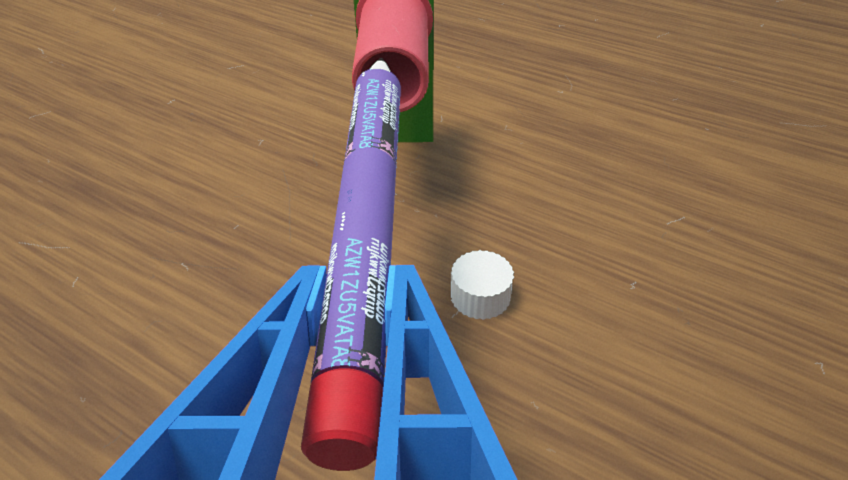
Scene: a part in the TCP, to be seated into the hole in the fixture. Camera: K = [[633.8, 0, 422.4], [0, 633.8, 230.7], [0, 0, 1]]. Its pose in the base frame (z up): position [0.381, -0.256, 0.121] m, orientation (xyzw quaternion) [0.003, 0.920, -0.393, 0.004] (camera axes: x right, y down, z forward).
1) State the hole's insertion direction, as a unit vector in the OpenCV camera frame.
[0.00, -0.69, 0.72]
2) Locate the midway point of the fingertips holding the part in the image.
(358, 283)
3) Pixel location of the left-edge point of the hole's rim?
(359, 78)
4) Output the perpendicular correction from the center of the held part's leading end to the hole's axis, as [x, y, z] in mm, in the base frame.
[-2.4, 0.0, -8.2]
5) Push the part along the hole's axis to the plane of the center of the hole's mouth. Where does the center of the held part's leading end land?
(381, 58)
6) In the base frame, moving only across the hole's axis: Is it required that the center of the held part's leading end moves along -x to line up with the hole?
Yes
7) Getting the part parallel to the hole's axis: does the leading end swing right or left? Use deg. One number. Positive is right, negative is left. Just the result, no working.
0
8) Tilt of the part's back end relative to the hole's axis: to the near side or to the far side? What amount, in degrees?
0°
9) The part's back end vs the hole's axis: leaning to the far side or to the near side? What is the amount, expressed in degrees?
0°
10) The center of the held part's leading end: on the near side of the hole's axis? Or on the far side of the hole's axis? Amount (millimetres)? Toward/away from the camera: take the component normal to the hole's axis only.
Near side, 7.8 mm
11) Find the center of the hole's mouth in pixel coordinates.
(390, 81)
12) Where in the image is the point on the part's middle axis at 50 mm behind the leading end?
(371, 156)
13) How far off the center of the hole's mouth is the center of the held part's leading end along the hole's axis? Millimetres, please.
1.0 mm
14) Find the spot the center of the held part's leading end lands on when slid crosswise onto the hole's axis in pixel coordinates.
(390, 82)
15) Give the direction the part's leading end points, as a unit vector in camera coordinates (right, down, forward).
[0.00, -0.69, 0.72]
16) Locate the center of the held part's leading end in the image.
(381, 59)
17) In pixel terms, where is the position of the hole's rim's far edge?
(387, 107)
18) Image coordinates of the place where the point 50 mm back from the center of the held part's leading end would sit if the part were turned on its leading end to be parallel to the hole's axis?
(372, 156)
